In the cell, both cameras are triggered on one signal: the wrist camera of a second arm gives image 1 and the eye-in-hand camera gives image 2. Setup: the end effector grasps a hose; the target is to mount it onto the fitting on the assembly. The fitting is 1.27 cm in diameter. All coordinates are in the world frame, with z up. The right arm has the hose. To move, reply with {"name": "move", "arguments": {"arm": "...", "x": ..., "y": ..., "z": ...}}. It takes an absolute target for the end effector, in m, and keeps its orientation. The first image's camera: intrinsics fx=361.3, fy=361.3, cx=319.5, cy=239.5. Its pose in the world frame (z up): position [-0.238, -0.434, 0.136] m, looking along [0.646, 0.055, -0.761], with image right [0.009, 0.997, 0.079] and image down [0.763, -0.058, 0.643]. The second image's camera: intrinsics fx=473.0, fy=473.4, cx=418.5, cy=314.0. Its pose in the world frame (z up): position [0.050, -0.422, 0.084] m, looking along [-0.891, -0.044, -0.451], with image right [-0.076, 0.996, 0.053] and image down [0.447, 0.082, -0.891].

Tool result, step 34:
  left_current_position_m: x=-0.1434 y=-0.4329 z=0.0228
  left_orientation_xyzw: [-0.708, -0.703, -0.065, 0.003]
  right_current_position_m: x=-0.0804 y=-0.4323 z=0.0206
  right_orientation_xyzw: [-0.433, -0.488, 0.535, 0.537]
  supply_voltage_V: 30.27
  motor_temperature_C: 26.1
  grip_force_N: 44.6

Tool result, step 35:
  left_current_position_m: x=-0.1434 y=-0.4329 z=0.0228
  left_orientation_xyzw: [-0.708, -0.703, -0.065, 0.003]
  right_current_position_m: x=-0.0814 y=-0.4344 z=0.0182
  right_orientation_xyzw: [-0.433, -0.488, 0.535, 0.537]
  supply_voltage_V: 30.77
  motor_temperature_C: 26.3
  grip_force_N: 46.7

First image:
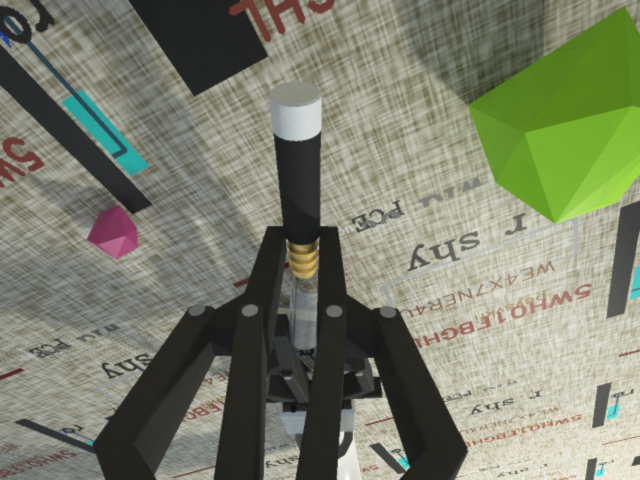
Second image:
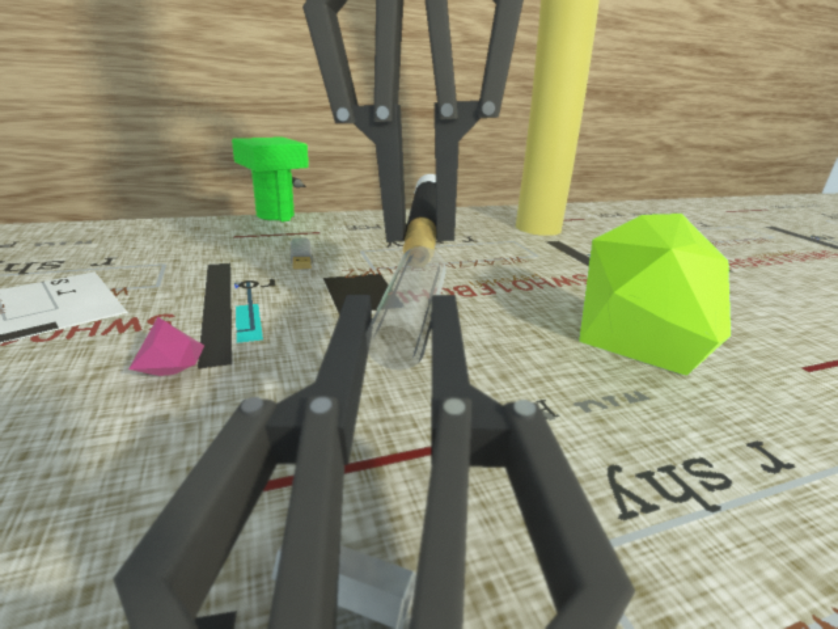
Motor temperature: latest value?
26.3 C
